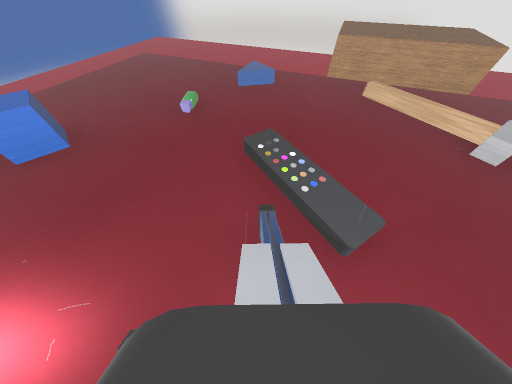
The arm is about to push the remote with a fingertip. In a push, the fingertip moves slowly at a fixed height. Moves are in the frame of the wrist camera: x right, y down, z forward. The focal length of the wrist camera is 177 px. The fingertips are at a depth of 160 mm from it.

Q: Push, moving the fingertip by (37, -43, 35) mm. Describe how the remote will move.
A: It slides along with almost no turn.

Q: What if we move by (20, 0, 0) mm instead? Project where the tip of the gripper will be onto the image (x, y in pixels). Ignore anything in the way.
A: (287, 218)

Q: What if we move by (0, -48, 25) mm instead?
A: (264, 168)

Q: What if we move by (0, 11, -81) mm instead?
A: (276, 268)

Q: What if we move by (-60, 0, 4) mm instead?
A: (201, 217)
